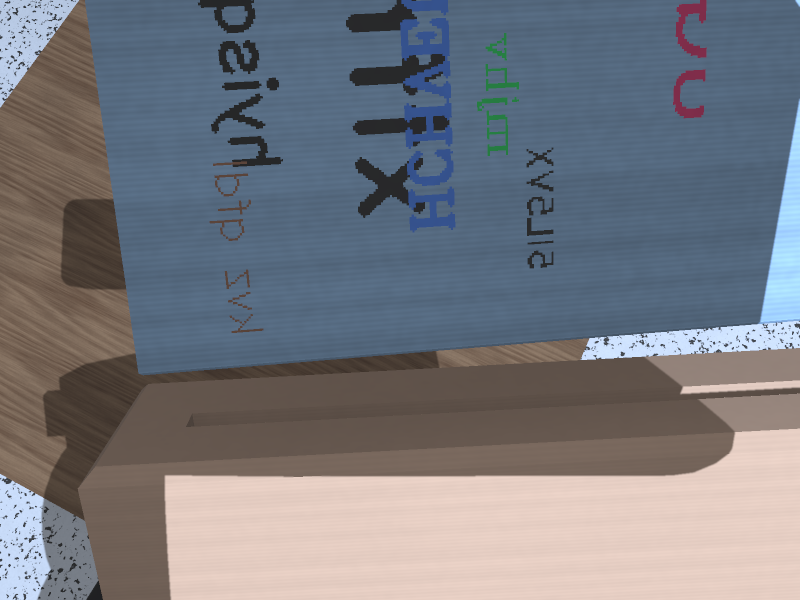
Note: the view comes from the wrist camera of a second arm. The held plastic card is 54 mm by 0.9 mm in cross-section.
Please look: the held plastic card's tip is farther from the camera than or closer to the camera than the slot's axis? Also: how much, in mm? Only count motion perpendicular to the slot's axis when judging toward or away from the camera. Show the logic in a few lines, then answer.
Leading end at (595, 336), slot at (579, 398)
Gap along the axis ≈ 7.1 mm
Pushed straight in, it lands at (591, 438)
Its miss has a component of 38.1 px closer to the camera
Scale that way ≈ 7.37 px/mm
Offset = 38.1 / 7.37 = 5.2 mm
Answer: 5.2 mm closer
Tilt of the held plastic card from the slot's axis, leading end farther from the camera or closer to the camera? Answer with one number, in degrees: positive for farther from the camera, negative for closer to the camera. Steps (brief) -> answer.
If it were straight, the held plastic card would be seen about 67° from end-on
It's seen about 72° from end-on
Its tail end leans 72 - 67 = 5° farther from the camera, so its leading end points closer to the camera
Answer: -5
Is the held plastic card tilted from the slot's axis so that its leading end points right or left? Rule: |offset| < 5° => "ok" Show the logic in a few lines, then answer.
Leading end at (595, 336)
10 mm back along its center line: (597, 170)
If it were straight, that would be at (600, 173)
The difference has a component of 3.5 px left
At about 18.2 px/mm, that's 3.5 / 18.2 = 0.2 mm
Its tail end leans asin(0.2 / 10) = 1° that way, so its leading end points right
Answer: ok
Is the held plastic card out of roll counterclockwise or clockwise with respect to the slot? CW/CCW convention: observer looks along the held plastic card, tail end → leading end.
Counterclockwise
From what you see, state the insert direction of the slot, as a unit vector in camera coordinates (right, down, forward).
[0.06, 0.94, 0.34]
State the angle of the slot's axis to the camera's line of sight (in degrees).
62
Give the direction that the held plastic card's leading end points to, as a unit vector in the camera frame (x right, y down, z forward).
[0.05, 0.97, 0.25]
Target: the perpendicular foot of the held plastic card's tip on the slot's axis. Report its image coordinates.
(582, 305)
